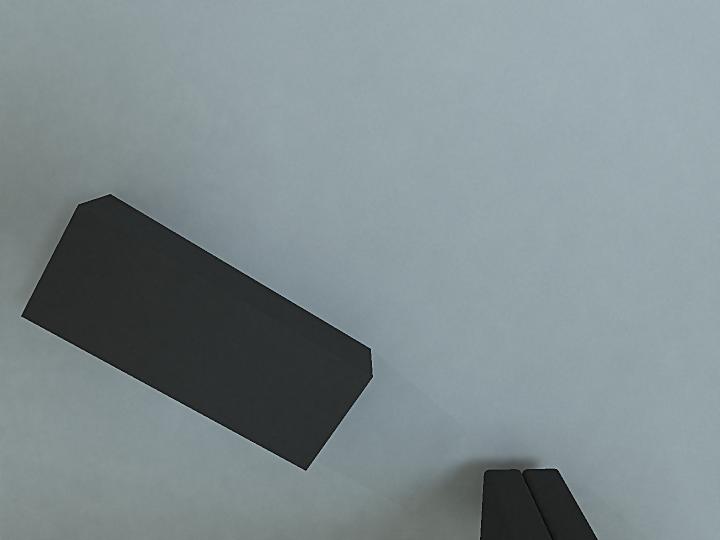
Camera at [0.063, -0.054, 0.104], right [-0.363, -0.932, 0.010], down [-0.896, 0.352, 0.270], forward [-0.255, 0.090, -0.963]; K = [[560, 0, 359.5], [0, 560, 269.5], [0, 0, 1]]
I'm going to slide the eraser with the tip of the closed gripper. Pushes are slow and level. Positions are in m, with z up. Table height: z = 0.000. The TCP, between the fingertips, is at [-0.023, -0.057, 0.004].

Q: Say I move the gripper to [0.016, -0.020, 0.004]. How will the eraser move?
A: It slides, and turns clockwise by about 5° (seen from above).

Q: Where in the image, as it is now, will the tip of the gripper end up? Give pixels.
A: [279, 406]

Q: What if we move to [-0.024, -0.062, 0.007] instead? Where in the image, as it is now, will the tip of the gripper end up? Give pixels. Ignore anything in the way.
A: [542, 508]

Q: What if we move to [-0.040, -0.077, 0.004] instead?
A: [626, 538]
